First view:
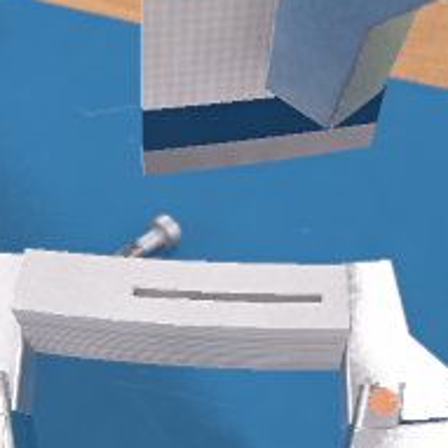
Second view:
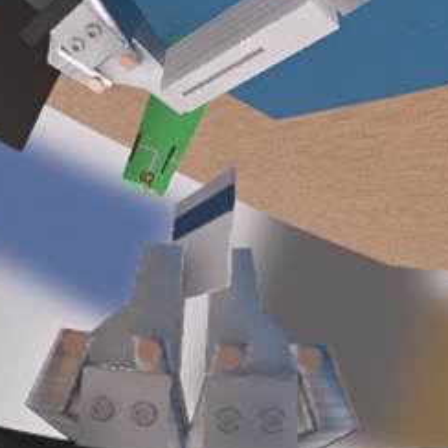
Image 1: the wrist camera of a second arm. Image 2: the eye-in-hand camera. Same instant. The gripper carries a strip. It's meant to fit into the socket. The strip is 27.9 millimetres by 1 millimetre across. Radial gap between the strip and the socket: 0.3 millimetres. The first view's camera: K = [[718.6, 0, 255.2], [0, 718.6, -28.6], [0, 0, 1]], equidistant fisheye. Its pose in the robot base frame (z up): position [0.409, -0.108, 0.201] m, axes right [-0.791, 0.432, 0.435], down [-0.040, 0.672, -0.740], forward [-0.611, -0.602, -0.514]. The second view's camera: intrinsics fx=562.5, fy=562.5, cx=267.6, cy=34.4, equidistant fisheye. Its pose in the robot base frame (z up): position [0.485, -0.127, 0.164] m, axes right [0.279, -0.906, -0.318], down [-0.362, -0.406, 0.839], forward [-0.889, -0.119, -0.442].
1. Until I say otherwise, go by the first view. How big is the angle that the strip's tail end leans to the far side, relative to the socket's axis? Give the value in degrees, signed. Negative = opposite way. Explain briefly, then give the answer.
If it were straight, the strip would be seen about 40° from end-on
It's seen about 45° from end-on
Its tail end leans 45 - 40 = 5° to the far side, so its leading end points to the near side
Final answer: 5

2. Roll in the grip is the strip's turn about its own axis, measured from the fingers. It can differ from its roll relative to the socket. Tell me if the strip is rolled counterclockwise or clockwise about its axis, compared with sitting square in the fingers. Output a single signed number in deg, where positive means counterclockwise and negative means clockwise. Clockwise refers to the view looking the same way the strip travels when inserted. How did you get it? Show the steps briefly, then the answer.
Across its leading end, its midline runs from [145, 172] to [367, 143]
Square in the fingers, that would run from [174, 218] to [332, 108]
So it's rolled about 32° clockwise
Final answer: -32

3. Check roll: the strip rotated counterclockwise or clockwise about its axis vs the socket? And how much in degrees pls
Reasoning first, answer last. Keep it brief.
Across its leading end, its midline runs from [145, 172] to [367, 143]
Matched to the socket, that would run from [144, 148] to [375, 166]
So it's rolled about 17° counterclockwise
Final answer: 17° counterclockwise

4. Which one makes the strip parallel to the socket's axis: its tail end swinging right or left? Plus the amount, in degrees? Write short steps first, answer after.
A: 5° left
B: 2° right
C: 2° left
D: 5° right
Leading end at [260, 159]
10 mm back along its center line: [269, 95]
If it were straight, that would be at [261, 100]
The difference has a component of 8.1 px right
At about 9.19 px/mm, that's 8.1 / 9.19 = 0.9 mm
Its tail end leans asin(0.9 / 10) = 5° that way, so its leading end points left
Final answer: A

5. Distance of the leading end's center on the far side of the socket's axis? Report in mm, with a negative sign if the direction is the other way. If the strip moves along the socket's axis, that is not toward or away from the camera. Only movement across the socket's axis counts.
1.4
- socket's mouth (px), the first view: [226, 295]
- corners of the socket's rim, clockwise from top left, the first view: [132, 286], [322, 293], [322, 302], [131, 295]
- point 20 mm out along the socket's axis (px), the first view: [222, 221]
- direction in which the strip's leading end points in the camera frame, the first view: [-0.09, 0.86, 0.51]
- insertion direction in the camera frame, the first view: [-0.01, 0.82, 0.58]
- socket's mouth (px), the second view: [220, 74]
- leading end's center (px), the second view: [203, 187]
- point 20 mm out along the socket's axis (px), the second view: [215, 138]
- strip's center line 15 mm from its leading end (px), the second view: [199, 249]
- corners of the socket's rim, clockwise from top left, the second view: [180, 94], [261, 47], [265, 51], [184, 97]
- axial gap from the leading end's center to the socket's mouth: 31.0 mm
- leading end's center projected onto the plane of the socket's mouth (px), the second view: [212, 84]
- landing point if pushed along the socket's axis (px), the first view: [258, 287]

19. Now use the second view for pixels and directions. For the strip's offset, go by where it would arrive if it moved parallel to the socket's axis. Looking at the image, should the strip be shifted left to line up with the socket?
No

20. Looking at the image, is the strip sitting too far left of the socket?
Yes
